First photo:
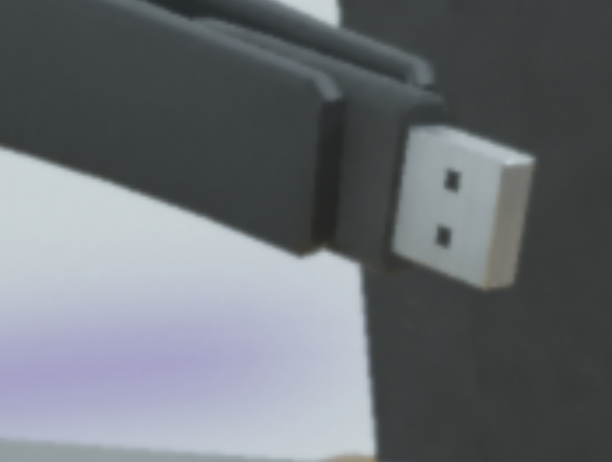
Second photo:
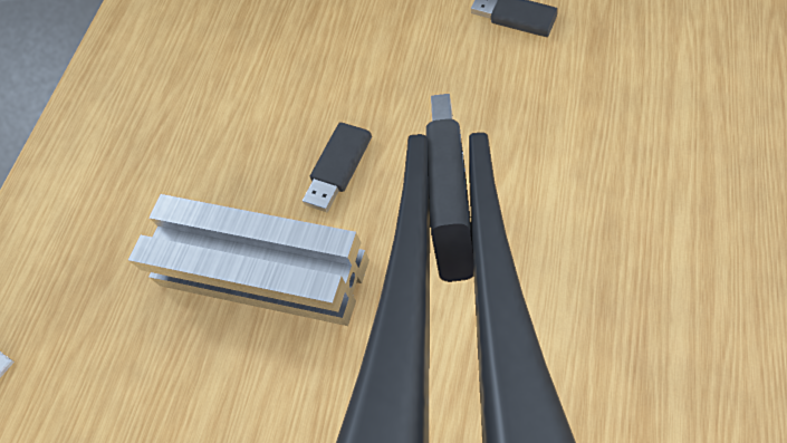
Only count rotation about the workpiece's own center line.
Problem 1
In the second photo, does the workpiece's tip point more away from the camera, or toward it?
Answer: Away
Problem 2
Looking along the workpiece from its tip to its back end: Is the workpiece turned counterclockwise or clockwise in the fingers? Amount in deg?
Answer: 4.8° clockwise
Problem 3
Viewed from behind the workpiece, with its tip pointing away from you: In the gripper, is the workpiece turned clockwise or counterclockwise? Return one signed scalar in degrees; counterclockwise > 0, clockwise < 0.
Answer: 4.8
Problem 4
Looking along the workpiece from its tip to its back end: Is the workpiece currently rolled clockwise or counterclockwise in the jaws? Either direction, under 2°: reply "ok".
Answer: Clockwise
